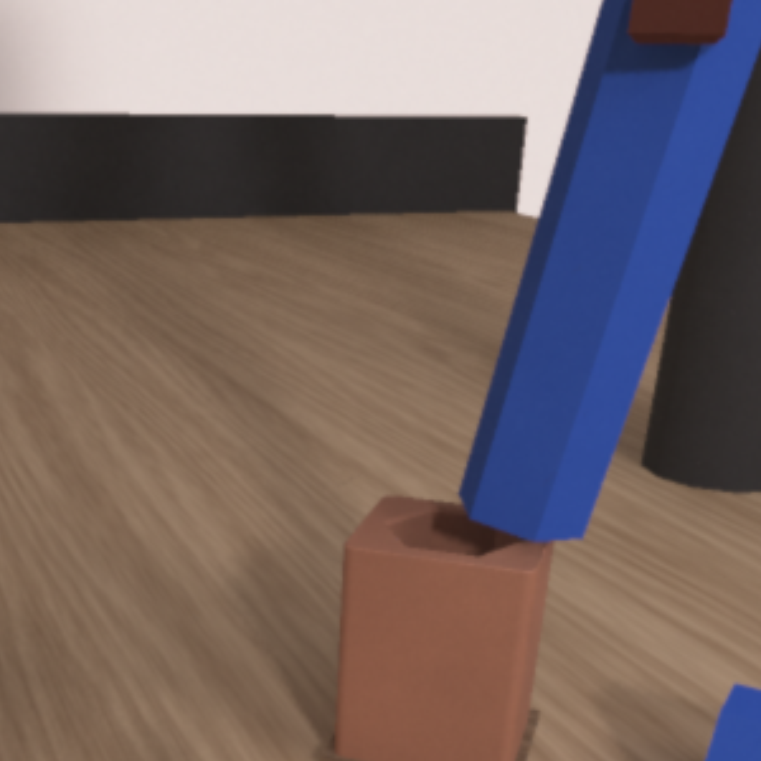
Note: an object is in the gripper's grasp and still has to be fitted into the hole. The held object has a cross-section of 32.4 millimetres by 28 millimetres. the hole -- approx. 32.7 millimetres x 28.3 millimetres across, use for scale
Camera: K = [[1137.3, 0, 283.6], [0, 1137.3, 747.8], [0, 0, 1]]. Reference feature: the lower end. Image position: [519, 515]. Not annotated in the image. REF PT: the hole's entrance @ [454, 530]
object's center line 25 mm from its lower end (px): [552, 414]
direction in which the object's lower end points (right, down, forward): [-0.19, 0.83, 0.53]
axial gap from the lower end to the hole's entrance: 0.0029 m
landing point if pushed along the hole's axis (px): [517, 527]
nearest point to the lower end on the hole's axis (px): [455, 518]

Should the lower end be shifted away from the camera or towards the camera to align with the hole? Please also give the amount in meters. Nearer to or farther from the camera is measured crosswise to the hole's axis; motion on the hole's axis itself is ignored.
0.0056 m towards

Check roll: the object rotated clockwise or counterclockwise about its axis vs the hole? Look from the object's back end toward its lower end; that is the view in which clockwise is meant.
clockwise

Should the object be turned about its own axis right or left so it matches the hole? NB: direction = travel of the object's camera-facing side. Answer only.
right

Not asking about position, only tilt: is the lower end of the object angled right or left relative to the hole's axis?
left
